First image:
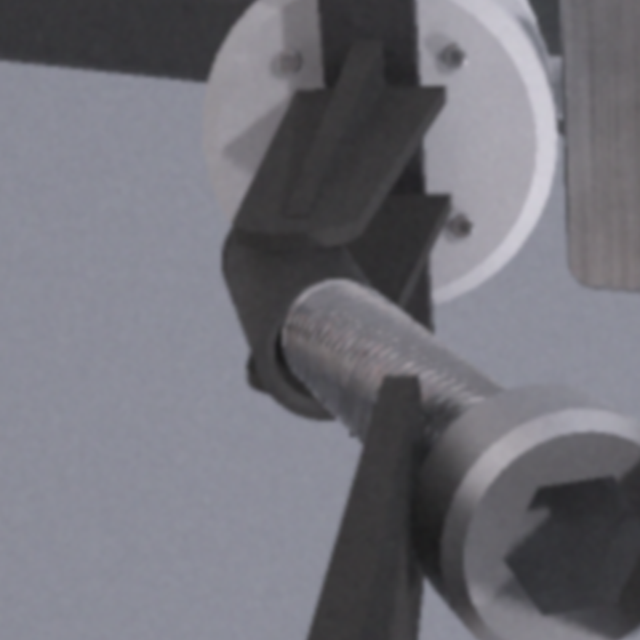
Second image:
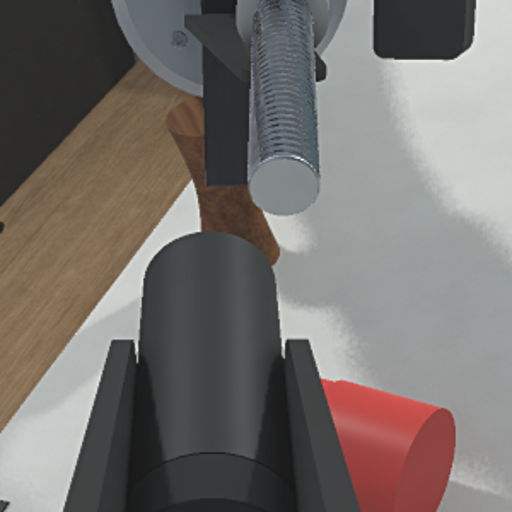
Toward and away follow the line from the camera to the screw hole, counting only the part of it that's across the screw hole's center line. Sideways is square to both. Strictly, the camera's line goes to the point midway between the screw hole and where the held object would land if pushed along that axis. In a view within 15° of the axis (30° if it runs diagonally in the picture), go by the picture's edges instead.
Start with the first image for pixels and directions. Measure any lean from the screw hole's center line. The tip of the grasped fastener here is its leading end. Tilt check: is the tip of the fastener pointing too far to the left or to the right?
left

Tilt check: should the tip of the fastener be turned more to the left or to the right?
right

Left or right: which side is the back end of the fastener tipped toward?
Right

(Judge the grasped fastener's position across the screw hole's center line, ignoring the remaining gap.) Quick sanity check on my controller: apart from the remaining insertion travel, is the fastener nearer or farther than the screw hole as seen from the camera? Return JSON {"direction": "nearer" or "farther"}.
{"direction": "nearer"}
